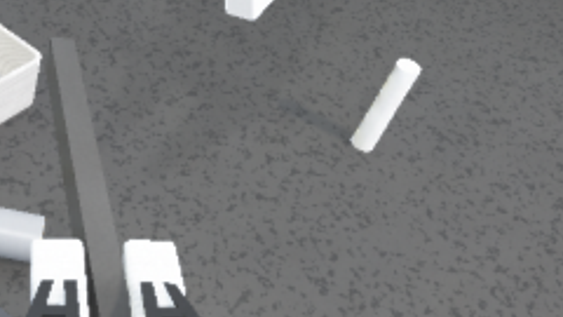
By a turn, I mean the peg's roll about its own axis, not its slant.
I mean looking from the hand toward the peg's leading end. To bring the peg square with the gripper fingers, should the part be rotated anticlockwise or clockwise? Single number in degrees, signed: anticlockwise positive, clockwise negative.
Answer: 6
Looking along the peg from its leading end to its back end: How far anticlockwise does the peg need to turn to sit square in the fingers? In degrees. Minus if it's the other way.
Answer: -6
